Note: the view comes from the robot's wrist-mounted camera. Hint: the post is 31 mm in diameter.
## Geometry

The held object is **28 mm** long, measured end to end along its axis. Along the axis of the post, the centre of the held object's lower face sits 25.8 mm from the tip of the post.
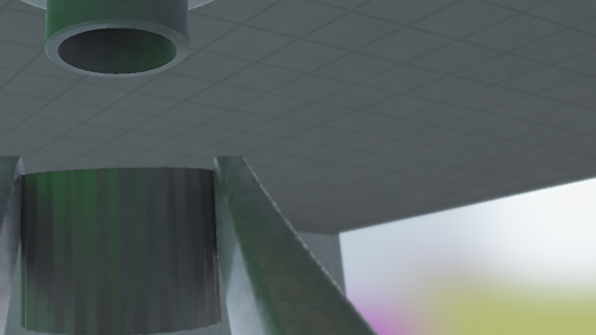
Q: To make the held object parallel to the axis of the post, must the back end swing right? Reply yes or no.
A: no
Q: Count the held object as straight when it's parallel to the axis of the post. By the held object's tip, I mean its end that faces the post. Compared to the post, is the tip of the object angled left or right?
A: Left.
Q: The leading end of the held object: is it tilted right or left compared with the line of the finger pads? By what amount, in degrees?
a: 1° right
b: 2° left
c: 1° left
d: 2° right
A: b
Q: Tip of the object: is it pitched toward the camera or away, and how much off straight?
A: Toward, 10°
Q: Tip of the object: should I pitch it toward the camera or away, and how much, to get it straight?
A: Away, 10°
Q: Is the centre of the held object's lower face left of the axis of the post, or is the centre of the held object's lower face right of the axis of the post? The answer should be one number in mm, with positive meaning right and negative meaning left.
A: -0.1
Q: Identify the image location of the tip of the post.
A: (117, 52)
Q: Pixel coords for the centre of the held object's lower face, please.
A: (117, 174)
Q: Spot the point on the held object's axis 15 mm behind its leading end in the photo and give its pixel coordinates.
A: (119, 251)
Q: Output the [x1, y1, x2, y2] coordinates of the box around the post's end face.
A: [47, 23, 186, 77]
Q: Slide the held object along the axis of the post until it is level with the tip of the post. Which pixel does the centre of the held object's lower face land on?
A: (117, 55)
